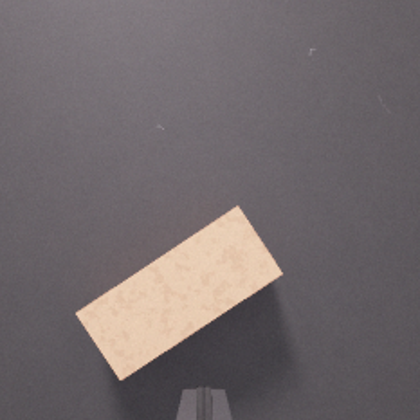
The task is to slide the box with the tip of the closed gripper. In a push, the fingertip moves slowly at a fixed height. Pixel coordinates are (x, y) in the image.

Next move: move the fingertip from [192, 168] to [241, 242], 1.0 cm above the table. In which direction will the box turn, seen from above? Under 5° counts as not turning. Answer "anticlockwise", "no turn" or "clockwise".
clockwise
